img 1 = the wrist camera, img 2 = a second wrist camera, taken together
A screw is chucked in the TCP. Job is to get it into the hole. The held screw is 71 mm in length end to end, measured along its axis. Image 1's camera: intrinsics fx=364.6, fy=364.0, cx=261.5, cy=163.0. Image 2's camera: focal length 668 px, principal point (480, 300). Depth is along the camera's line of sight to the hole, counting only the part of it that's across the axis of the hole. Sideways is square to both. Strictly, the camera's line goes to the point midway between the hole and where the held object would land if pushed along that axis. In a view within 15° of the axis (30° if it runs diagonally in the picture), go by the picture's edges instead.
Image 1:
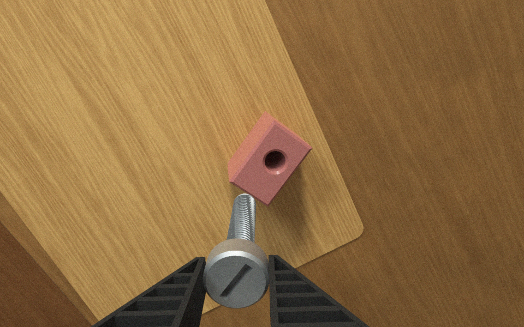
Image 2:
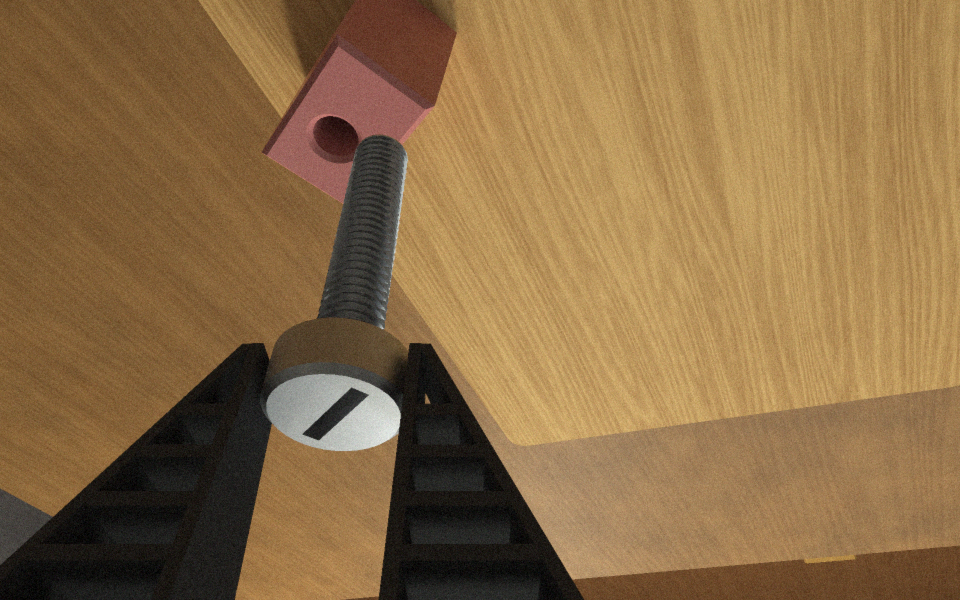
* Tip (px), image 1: (244, 203)
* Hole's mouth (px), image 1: (275, 161)
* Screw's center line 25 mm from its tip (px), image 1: (242, 224)
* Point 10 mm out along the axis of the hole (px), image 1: (278, 166)
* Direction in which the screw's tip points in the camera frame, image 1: [0.00, -0.27, 0.96]
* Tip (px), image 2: (381, 155)
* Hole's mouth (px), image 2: (334, 139)
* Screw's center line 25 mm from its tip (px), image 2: (368, 225)
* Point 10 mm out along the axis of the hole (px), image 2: (324, 160)
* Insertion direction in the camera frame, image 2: [0.11, -0.72, 0.69]
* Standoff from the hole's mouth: 27 mm
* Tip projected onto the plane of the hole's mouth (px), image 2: (404, 95)
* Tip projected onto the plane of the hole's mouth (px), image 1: (241, 187)

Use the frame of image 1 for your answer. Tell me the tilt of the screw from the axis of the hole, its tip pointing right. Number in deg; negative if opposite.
6.3

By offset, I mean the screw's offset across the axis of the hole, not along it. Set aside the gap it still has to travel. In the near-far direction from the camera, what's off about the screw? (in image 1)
It's too far from the camera.

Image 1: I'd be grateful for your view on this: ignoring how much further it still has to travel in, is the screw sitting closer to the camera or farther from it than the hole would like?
farther
